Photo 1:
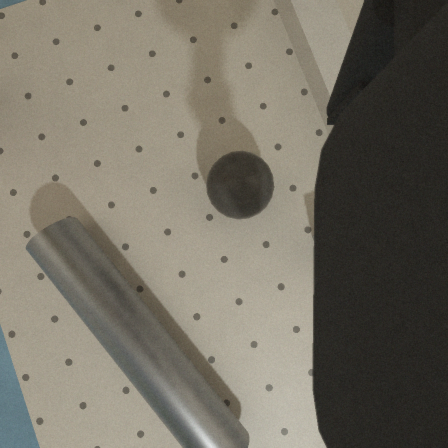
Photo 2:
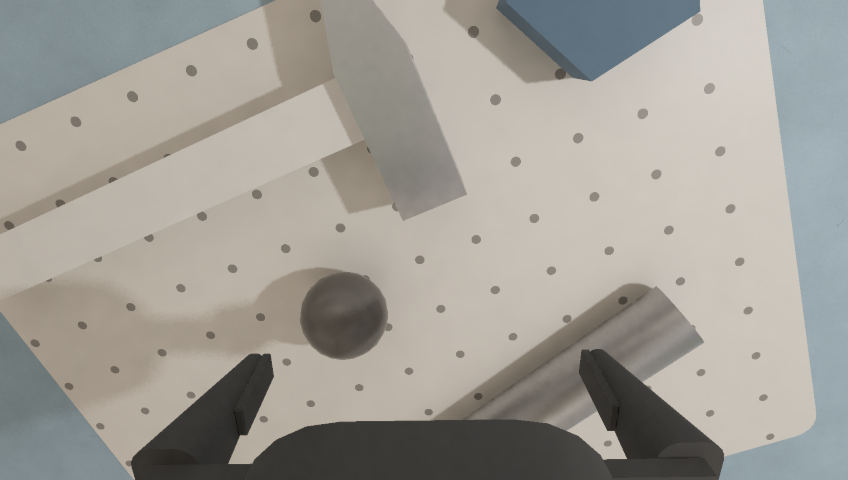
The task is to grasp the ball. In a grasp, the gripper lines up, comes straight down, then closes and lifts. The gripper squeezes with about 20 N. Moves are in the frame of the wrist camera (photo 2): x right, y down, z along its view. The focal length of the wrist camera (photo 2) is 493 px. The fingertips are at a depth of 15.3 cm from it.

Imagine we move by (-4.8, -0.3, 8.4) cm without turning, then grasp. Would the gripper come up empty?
No.
